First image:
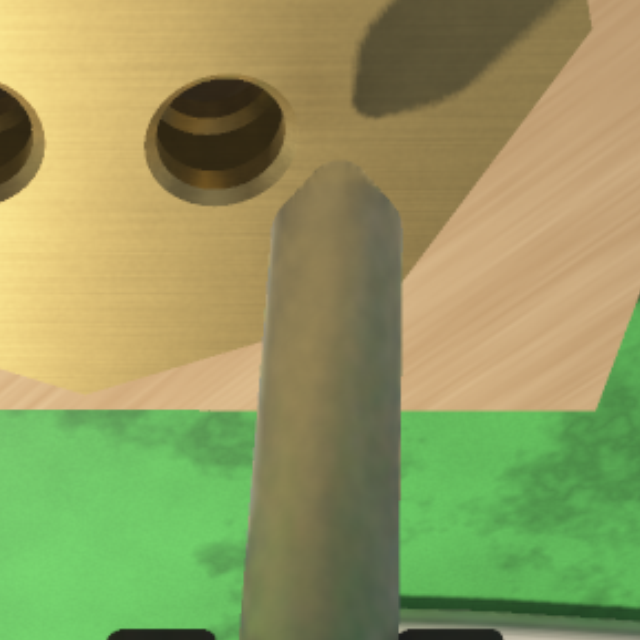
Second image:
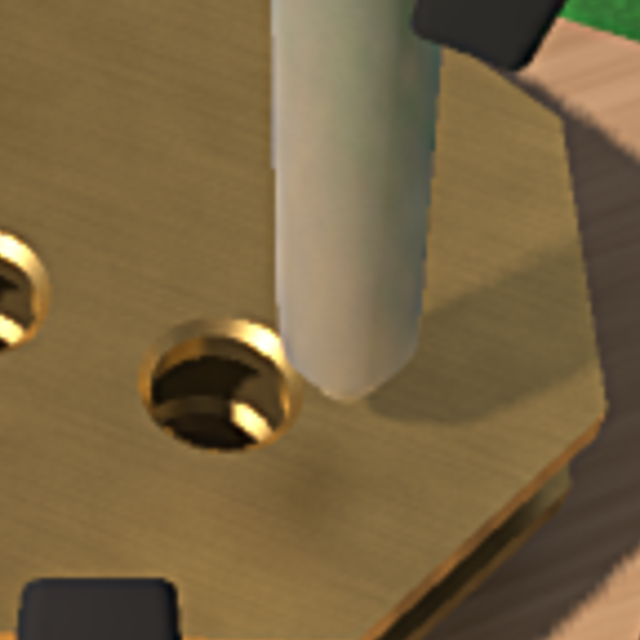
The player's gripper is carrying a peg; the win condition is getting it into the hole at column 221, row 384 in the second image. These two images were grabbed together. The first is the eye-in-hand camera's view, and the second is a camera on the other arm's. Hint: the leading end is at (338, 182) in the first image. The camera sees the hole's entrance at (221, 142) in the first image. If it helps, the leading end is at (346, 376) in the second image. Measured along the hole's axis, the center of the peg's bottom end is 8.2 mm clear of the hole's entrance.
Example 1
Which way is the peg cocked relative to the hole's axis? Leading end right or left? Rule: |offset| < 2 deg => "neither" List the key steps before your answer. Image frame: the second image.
Leading end at (346, 376)
50 mm back along its center line: (357, 34)
If it were straight, that would be at (450, 20)
The difference has a component of 87.3 px left
At about 12.45 px/mm, that's 87.3 / 12.45 = 7.0 mm
Its back end leans asin(7.0 / 50) = 8° that way, so its leading end points right
Answer: right
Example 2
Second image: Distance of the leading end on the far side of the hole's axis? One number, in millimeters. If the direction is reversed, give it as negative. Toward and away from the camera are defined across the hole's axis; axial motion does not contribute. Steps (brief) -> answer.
The second image: leading end at (346, 376), hole at (221, 384)
The first image: leading end at (338, 182), hole at (221, 142)
Let g be the gap along the axis, d the offset away from the second image's camera, and s the offset to the right in the second image
s ≈ 12.2 mm
In the second image it looks 3.2 mm out along the axis: 0.59 g + 0.81 d - 0.04 s = 3.2
In the first image it looks 6.2 mm out along the axis: 0.57 g - 0.82 d + 0.04 s = 6.2
Solving: g = 8.1 mm, d = -1.3 mm
Answer: -1.3
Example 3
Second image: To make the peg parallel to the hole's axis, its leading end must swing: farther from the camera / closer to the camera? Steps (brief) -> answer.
Leading end at (346, 376)
50 mm back along its center line: (357, 34)
If it were straight, that would be at (450, 20)
The difference has a component of 28.2 px closer to the camera
At about 8.94 px/mm, that's 28.2 / 8.94 = 3.2 mm
Its back end leans asin(3.2 / 50) = 4° that way, so its leading end points farther from the camera
Answer: closer
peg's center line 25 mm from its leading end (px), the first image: (331, 346)
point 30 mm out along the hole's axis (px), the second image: (260, 198)
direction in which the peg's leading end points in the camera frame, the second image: [0.13, 0.50, 0.86]
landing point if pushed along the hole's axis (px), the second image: (333, 421)
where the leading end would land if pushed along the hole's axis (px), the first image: (330, 139)
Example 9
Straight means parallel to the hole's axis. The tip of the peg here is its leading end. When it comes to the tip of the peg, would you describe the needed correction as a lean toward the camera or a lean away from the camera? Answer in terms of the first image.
Away
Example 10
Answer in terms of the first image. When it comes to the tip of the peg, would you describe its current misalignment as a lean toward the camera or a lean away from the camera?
Toward
